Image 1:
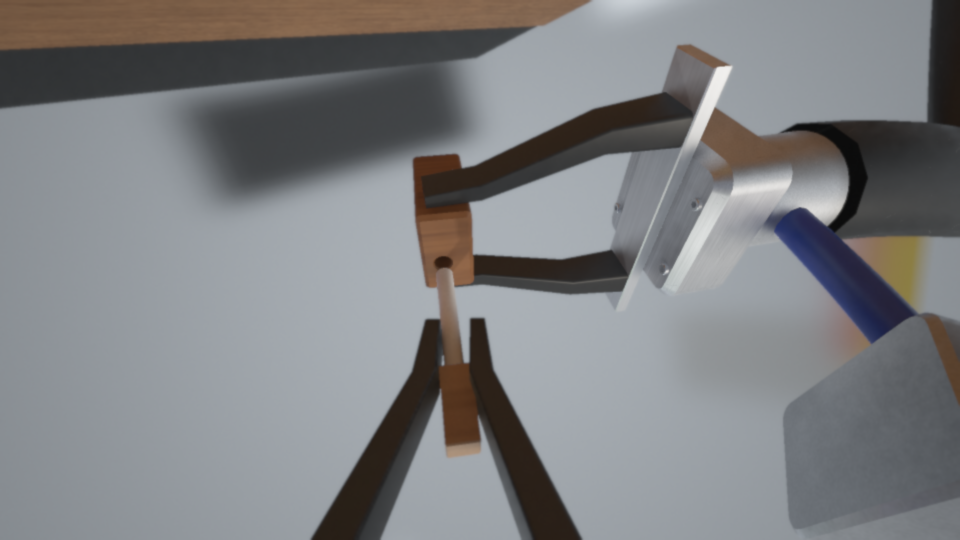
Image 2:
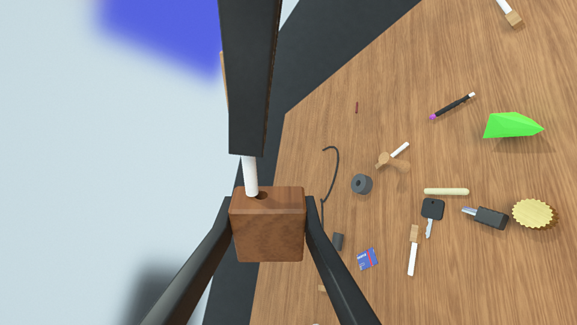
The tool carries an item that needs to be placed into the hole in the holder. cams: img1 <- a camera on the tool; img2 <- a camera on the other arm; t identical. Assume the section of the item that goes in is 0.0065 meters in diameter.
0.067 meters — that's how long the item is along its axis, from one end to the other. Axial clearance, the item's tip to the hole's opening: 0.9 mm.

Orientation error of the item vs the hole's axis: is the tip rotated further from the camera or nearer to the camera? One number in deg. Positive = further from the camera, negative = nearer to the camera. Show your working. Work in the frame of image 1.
Tip at (444, 272)
50 mm back along its center line: (457, 390)
If it were straight, that would be at (457, 390)
The difference has a component of 0.0 px nearer to the camera
At about 1.52 px/mm, that's 0.0 / 1.52 = 0.0 mm
Its back end leans asin(0.0 / 50) = 0° that way
Final answer: 0
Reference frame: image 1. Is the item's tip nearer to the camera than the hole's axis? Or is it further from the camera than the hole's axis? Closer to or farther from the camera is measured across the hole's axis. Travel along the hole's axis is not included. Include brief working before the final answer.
Image 1: tip at (444, 272), hole at (443, 263)
Image 2: tip at (252, 193), hole at (261, 194)
Let g be the gap along the axis, d the offset away from image 1's camera, and s the offset to the right in image 1
s ≈ 0.0 mm
In image 1 it looks 3.9 mm out along the axis: 0.71 g + 0.71 d = 3.9
In image 2 it looks -4.6 mm across the axis (right is positive): -0.99 d - 0.14 s = -4.6
Solving: g = 0.8 mm, d = 4.6 mm
Final answer: further
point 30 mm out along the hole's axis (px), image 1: (449, 326)
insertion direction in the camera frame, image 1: [-0.14, -0.72, 0.68]
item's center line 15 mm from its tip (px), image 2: (249, 169)
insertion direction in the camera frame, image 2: [-0.01, 0.83, 0.56]
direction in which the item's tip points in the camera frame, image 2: [-0.01, 0.83, 0.56]
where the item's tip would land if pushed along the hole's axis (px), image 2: (252, 194)
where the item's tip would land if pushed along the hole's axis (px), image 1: (444, 271)
